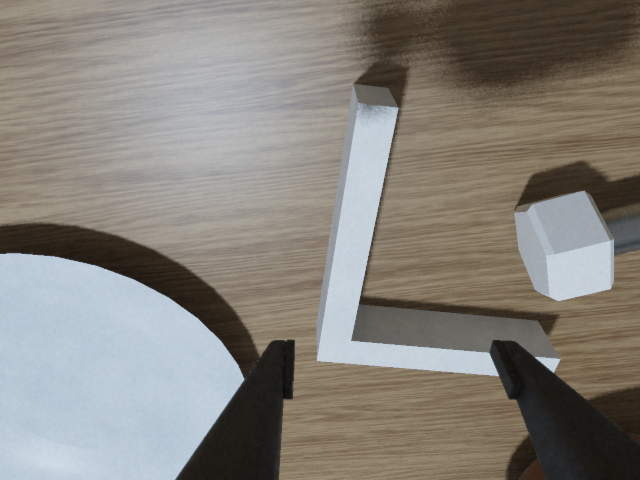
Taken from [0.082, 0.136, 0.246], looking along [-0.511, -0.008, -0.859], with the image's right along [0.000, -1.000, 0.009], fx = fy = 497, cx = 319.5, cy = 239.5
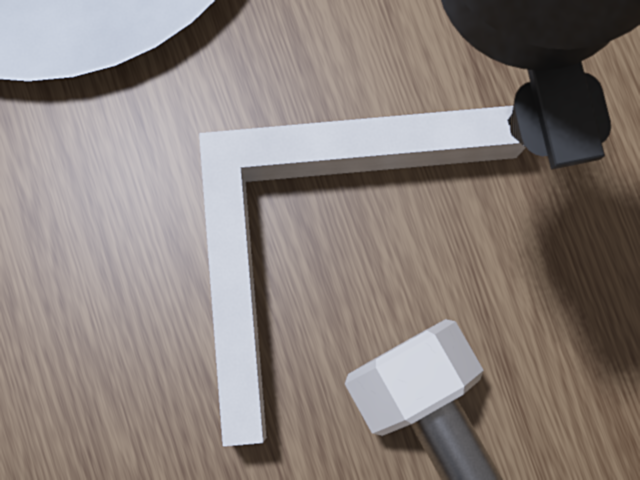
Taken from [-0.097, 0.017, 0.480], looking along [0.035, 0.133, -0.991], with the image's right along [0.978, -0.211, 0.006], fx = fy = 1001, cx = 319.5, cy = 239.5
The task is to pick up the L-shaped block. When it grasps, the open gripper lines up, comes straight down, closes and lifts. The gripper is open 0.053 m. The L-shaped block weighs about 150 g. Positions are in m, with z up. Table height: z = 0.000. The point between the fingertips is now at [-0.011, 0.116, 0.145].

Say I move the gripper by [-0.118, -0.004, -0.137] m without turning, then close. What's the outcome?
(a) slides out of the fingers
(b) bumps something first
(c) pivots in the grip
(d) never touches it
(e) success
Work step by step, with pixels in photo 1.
Open fingertips: [313, 335] and [397, 335]
Their height above the table: 0.008 m
Way in: a finger hits the L-shaped block at [404, 367].
Answer: b
